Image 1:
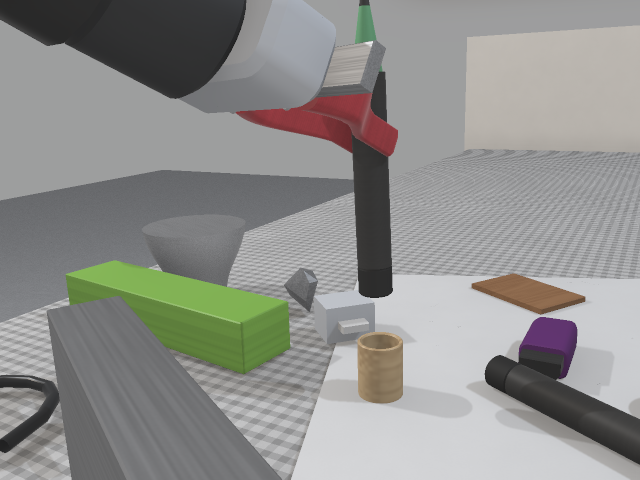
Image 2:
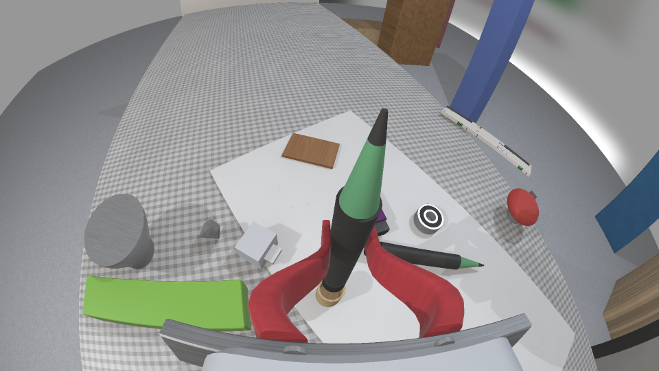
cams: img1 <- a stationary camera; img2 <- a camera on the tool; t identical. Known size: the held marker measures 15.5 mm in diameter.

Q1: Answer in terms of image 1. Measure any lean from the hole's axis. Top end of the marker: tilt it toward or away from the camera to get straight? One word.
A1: toward
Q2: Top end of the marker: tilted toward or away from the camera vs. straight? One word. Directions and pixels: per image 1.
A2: away
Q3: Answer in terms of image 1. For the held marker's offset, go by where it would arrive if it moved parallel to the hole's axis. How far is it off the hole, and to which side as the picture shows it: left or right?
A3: 1.7 mm to the left
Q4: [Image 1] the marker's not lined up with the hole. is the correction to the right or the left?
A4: to the right
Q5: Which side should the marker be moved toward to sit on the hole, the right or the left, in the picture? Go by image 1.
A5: right
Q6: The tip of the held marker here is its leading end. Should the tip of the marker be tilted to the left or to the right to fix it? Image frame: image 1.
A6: The tip should be tilted to the left.
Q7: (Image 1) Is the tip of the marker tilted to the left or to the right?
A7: The tip is tilted to the right.
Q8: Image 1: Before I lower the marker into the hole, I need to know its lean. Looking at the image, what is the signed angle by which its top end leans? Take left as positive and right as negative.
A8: 2°
